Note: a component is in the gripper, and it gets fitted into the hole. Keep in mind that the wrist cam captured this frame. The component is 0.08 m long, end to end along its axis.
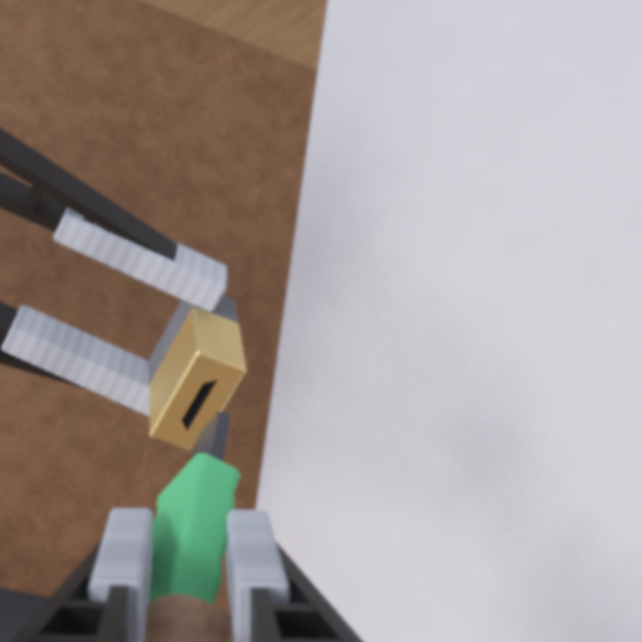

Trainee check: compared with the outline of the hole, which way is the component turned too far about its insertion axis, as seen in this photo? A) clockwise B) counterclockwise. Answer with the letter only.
A
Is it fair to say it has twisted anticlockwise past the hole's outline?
No
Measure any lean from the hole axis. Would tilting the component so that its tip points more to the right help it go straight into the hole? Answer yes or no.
no
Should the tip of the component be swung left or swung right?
It should be swung left.
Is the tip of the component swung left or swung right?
It's swung right.
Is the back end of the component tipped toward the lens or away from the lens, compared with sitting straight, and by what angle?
Away from the lens, 7°
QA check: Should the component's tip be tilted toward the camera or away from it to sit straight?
The tip should be tilted 7° away from the camera.
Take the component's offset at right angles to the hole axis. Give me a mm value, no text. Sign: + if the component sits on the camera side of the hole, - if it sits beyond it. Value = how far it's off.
5.3
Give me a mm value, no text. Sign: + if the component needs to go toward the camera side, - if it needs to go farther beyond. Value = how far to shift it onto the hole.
-5.3
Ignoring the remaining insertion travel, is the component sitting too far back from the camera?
No.
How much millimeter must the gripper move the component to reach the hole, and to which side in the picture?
2.2 mm to the left
